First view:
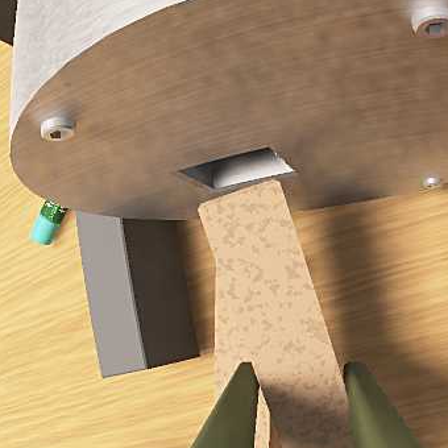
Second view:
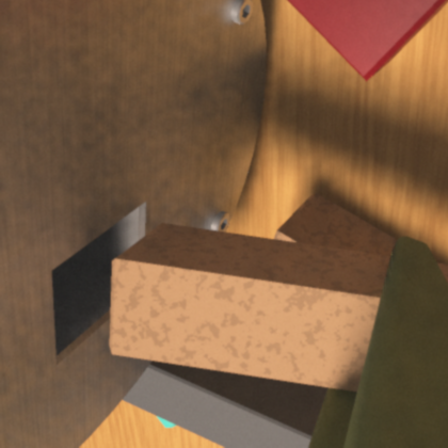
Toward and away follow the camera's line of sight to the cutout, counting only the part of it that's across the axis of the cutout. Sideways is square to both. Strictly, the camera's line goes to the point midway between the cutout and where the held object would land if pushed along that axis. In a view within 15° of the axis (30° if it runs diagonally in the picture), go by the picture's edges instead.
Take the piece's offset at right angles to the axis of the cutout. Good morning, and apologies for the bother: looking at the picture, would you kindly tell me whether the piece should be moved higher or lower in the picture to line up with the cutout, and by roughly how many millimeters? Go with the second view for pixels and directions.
Lower, by 1.9 mm
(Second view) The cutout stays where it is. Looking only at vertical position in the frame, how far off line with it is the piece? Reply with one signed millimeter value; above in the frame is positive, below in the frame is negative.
+1.9 mm
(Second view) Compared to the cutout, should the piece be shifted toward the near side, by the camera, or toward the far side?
Toward the near side, 3.3 mm.
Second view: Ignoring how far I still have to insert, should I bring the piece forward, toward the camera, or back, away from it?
I should bring it forward.
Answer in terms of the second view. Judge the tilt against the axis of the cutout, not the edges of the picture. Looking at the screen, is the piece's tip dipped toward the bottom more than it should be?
Yes
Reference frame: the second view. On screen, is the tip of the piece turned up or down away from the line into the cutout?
down
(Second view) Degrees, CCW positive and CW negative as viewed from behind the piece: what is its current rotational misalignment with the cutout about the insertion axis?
-16°
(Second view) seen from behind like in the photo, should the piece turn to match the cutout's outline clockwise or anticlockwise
anticlockwise
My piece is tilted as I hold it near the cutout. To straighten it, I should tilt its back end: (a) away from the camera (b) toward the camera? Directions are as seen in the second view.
b
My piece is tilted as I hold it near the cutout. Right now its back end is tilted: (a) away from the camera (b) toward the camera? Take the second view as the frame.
a
